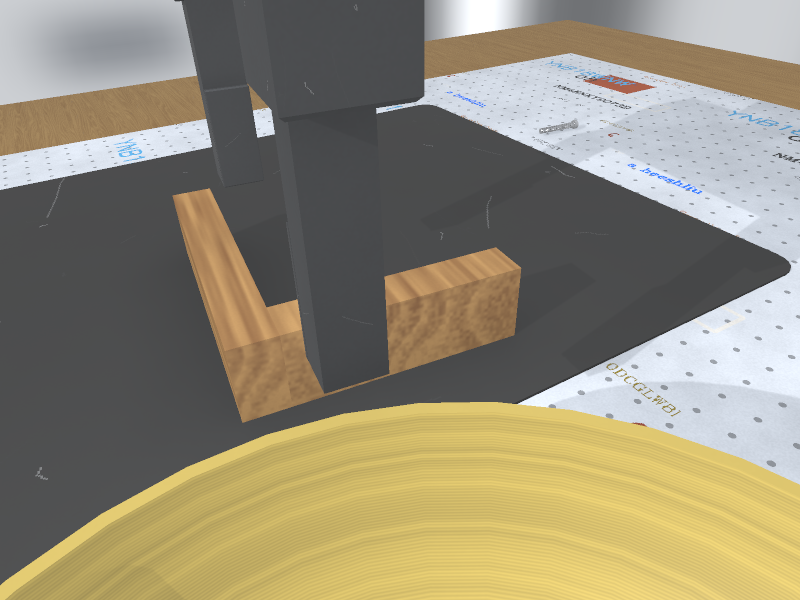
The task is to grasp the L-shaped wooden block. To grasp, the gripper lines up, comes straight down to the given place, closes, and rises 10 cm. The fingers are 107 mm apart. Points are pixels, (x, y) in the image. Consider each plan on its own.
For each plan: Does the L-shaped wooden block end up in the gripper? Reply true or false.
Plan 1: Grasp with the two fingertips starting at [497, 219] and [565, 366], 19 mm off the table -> false
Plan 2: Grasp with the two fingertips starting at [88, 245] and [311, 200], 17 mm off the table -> true
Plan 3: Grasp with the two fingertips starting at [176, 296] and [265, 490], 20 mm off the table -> false
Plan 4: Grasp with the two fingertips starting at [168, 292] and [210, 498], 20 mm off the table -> false
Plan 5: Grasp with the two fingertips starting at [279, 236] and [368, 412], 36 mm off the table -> false
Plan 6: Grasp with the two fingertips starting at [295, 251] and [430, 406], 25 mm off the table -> true
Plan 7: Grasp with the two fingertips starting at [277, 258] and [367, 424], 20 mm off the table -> true
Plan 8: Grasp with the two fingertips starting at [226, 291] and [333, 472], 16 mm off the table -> false
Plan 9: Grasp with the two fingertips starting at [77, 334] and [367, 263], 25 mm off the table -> true
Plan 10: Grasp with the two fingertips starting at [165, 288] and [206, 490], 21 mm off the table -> false
